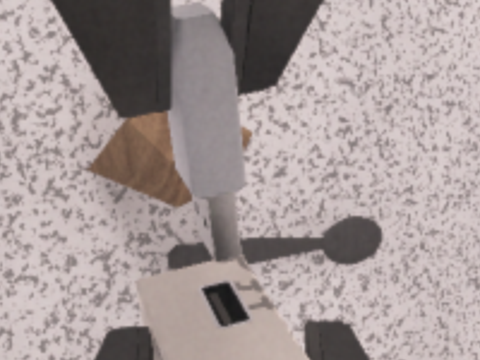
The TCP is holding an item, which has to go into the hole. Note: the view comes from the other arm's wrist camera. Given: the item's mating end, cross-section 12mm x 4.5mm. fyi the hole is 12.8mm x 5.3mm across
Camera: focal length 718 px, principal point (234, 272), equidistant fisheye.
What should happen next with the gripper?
It's lined up and straight, so slide it straight in.
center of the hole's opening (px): (224, 303)
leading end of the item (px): (218, 242)
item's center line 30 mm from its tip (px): (196, 68)
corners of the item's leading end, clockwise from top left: (195, 229), (220, 223), (242, 256), (215, 263)
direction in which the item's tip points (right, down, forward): [0.10, 0.83, 0.55]
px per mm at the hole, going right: 5.7
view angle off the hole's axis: 54°
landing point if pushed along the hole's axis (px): (225, 303)
